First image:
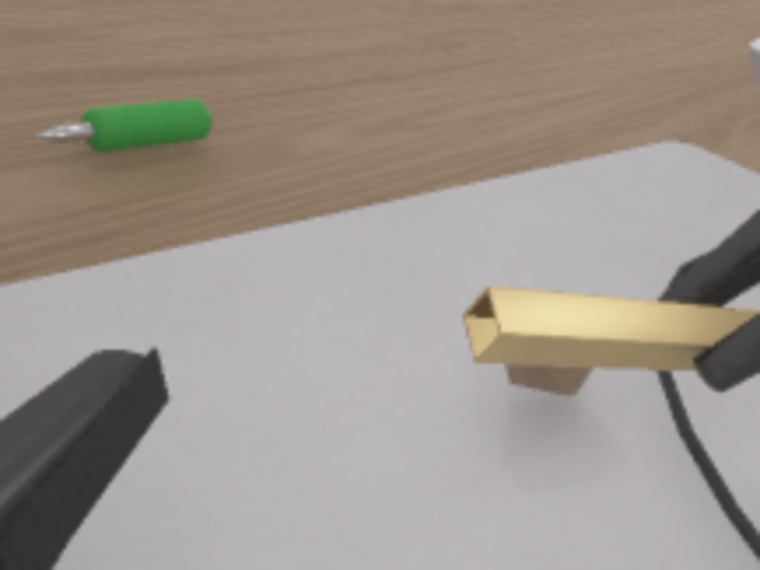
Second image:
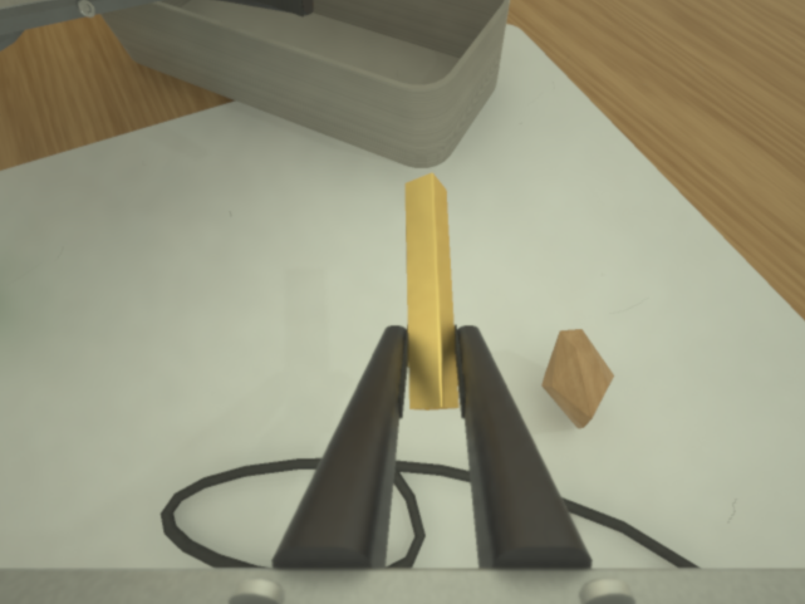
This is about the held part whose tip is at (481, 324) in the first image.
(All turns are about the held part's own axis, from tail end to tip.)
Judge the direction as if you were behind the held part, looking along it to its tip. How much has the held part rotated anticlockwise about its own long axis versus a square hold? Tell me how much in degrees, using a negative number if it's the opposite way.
28

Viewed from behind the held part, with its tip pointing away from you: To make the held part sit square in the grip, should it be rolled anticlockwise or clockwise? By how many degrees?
28° clockwise

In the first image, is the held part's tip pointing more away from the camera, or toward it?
toward

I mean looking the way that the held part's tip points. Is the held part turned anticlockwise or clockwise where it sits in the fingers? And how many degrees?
28° anticlockwise
